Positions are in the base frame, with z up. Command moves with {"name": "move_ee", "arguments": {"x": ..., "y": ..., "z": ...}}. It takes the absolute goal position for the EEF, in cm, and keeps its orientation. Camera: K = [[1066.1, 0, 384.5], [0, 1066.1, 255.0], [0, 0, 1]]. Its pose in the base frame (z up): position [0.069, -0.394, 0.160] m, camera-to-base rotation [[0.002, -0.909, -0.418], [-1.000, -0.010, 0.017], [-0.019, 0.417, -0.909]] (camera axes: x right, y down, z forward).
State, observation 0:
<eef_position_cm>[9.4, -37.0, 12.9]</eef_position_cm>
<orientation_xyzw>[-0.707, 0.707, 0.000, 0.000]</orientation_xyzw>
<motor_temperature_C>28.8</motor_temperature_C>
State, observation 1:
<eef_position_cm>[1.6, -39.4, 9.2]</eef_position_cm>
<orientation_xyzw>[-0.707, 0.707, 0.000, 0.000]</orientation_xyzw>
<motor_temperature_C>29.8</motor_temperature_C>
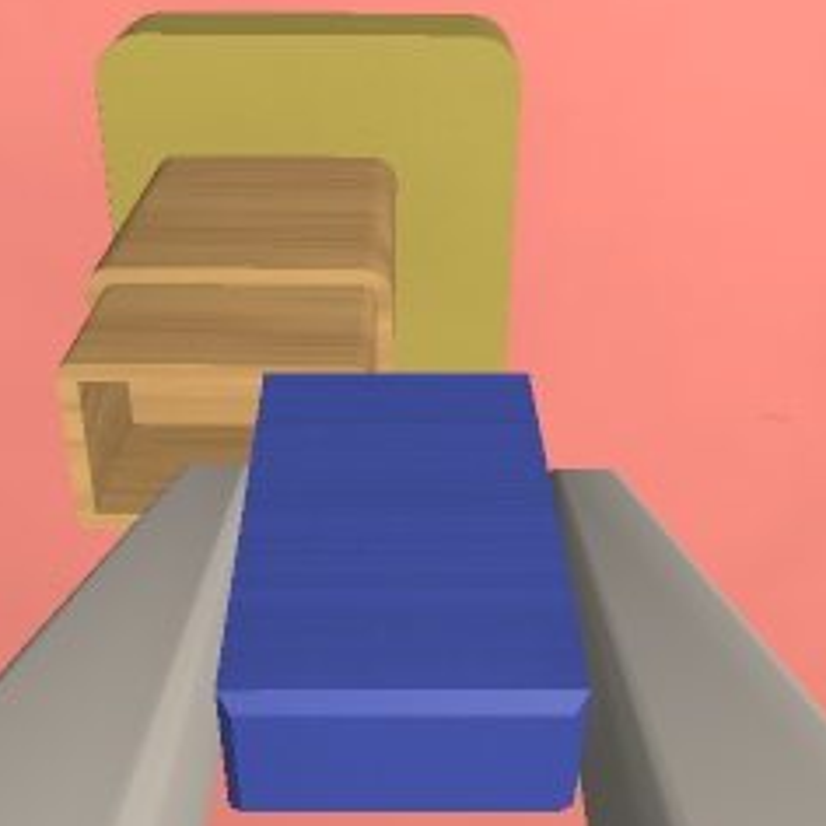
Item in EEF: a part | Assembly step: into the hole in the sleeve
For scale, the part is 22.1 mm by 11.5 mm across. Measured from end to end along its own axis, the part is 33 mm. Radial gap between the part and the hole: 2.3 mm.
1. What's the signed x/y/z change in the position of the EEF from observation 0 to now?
[-7.8, -2.4, -3.7]
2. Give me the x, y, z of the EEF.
[1.6, -39.4, 9.2]
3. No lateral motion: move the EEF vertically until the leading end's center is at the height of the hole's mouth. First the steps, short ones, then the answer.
Now at [1.6, -39.4, 9.2]
Move by [0.0, 0.0, -1.1]
x: 1.6 + 0.0 = 1.6
y: -39.4 + 0.0 = -39.4
z: 9.2 - 1.1 = 8.1
Answer: {"name": "move_ee", "arguments": {"x": 1.6, "y": -39.4, "z": 8.1}}
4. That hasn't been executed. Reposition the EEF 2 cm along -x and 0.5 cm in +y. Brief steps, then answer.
Now at [1.6, -39.4, 9.2]
Move by [-2.0, 0.5, 0.0]
x: 1.6 - 2.0 = -0.4
y: -39.4 + 0.5 = -38.9
z: 9.2 + 0.0 = 9.2
Answer: {"name": "move_ee", "arguments": {"x": -0.4, "y": -38.9, "z": 9.2}}
